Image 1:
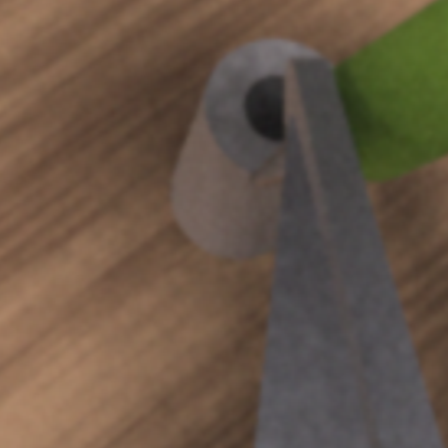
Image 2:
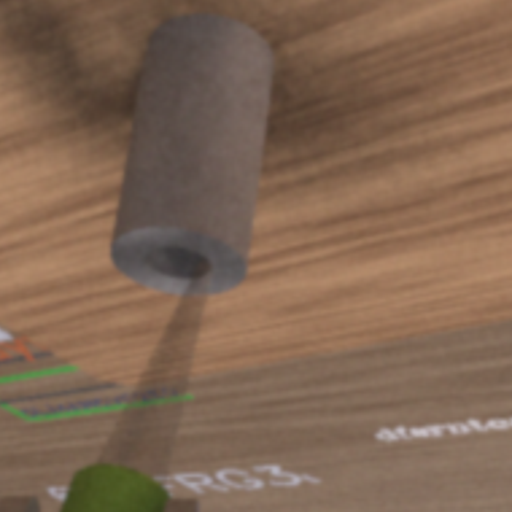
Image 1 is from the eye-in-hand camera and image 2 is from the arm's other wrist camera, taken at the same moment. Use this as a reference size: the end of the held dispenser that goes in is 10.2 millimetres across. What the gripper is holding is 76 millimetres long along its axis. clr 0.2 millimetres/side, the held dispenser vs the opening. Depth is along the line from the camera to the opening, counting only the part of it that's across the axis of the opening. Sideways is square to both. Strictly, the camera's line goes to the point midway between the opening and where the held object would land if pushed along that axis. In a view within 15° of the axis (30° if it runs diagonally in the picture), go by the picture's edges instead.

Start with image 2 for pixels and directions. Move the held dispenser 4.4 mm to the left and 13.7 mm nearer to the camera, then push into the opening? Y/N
No. That move goes the wrong way. Tilt the held dispenser's tail end 9 degrees to the right and 7 degrees further from the camera, pivoting on its tip. Move the held dispenser 4.4 mm to the left and 13.7 mm further from the camera. Then push it straight in.

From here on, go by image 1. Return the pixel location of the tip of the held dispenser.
(255,180)

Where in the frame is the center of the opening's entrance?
(279,108)

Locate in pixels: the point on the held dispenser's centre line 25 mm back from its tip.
(321,145)

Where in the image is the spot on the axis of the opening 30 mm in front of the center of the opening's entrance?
(322,24)

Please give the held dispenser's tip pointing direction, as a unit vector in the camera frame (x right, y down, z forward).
[-0.26, 0.35, 0.90]

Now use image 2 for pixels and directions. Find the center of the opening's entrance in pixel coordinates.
(178,263)

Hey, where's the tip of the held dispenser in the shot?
(207,262)

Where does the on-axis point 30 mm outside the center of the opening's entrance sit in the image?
(151,435)

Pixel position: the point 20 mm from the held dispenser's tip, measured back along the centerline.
(168,371)

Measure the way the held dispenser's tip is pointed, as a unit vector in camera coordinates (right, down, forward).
[0.26, -0.83, 0.49]

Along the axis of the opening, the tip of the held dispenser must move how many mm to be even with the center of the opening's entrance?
6.4 mm

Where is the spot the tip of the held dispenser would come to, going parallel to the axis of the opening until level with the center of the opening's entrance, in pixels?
(212,225)

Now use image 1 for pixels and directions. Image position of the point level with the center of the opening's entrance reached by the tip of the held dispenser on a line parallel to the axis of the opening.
(248,195)
